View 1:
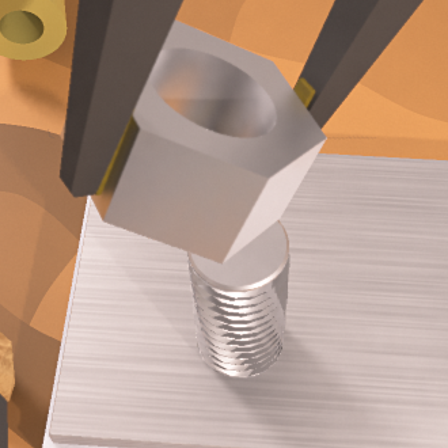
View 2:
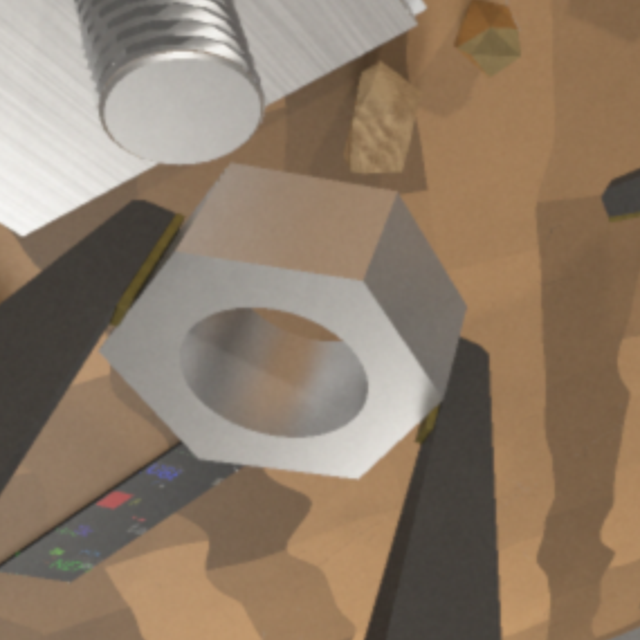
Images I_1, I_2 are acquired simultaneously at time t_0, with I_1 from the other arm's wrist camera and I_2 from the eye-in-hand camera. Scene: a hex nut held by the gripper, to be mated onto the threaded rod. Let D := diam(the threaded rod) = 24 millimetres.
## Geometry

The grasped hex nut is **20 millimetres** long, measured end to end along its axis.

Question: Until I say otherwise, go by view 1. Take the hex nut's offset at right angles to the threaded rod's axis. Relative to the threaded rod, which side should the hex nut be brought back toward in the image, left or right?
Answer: Right
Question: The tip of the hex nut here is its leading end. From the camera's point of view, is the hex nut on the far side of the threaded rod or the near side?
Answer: The near side
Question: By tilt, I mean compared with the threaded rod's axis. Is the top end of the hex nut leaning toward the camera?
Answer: No
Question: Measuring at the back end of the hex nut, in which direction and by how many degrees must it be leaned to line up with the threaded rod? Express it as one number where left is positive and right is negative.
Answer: +25°
